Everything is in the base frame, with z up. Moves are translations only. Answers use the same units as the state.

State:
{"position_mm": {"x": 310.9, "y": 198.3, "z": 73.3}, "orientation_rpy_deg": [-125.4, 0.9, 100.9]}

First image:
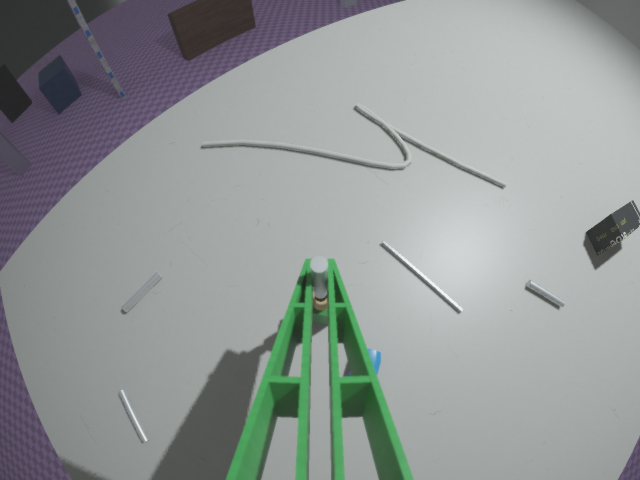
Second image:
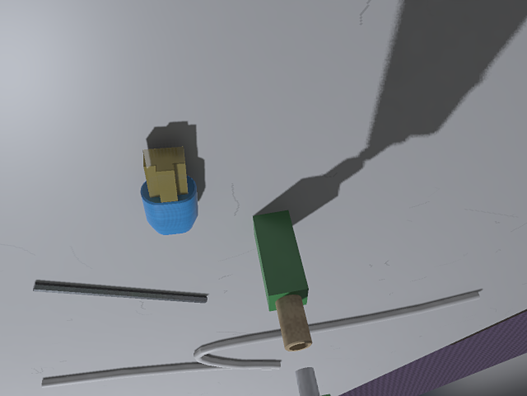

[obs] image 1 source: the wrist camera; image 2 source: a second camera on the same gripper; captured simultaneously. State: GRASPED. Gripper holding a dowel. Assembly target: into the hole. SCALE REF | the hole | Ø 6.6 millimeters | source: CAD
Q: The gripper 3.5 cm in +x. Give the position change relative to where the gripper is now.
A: {"x": 35.0, "y": 0.0, "z": 0.0}
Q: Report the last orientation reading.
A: [-125.4, 0.9, 100.9]
